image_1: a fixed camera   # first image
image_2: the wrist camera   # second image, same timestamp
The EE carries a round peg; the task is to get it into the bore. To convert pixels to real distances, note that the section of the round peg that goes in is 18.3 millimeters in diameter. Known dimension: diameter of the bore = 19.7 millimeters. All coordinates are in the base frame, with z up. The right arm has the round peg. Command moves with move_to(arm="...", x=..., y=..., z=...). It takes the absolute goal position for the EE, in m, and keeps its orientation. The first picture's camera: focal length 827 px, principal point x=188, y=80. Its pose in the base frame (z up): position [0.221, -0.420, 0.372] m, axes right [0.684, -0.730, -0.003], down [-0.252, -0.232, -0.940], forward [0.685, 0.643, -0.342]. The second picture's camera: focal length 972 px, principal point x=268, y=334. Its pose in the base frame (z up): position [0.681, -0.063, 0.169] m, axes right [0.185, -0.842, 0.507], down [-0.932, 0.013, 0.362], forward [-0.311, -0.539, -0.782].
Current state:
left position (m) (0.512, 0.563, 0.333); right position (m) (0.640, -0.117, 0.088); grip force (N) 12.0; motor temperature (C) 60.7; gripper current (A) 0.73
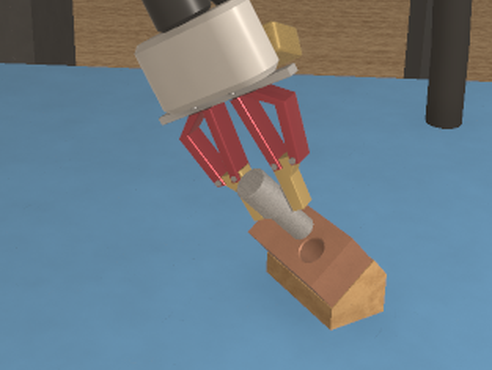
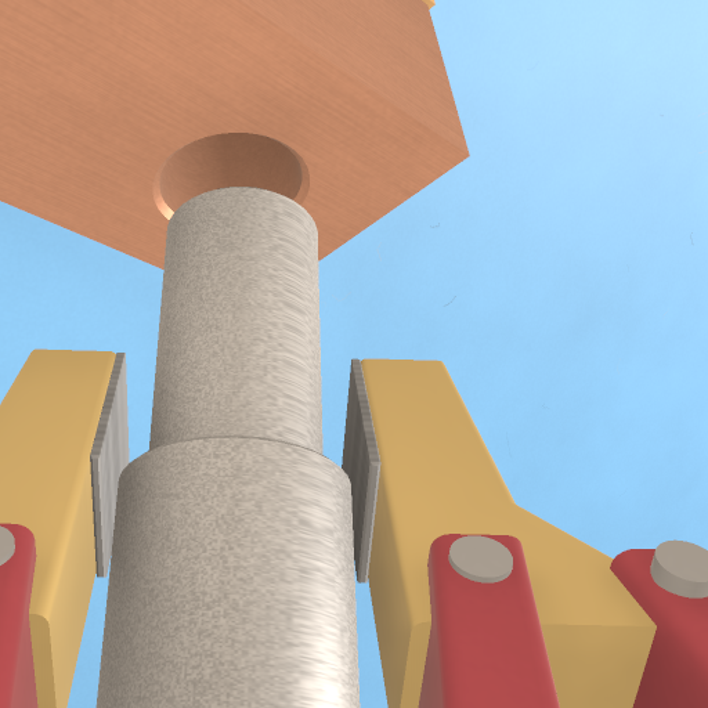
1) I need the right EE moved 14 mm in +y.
move_to(arm="right", x=0.640, y=-0.103, z=0.088)
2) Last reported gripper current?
0.73 A
